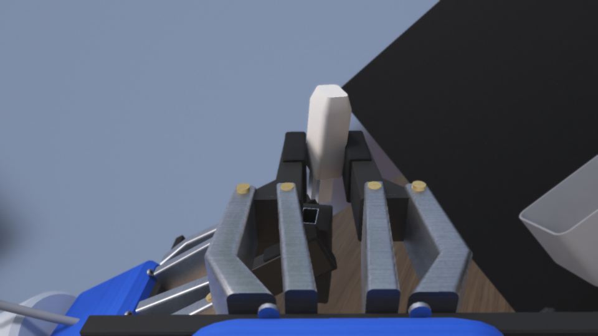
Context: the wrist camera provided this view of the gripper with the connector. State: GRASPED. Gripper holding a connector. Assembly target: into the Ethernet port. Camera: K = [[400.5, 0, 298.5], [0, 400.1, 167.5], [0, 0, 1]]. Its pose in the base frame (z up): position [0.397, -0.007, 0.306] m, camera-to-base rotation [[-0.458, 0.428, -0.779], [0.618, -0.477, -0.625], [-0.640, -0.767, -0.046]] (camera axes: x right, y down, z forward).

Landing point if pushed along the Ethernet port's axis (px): (319, 216)
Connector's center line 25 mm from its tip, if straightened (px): (319, 148)
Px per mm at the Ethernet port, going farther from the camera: 1.2
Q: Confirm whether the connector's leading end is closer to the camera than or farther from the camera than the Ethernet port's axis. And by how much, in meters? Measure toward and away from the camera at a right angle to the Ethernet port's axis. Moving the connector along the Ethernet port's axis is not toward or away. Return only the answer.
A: 0.001 m closer
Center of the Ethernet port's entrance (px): (309, 215)
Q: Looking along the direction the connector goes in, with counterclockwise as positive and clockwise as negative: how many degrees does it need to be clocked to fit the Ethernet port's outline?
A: -27°
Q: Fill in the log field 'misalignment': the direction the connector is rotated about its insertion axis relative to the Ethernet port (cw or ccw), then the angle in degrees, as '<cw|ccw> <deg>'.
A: ccw 27
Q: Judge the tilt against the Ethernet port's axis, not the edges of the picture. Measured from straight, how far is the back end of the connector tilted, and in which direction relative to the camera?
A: 4°, toward the camera
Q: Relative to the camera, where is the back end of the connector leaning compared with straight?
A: Toward the camera
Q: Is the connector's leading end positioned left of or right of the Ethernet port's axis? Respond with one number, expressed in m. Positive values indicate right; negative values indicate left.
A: 0.005
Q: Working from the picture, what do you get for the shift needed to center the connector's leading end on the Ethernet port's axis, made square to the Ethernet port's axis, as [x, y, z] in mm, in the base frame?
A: [1.5, -3.6, 3.6]
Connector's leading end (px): (319, 195)
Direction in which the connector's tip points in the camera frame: [-0.07, 0.84, 0.54]
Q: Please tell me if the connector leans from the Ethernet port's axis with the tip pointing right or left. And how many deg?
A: 5° left
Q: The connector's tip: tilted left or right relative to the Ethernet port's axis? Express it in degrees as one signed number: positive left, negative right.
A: 5
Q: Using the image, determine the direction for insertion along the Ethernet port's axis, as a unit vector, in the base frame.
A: [0.00, -0.70, -0.71]
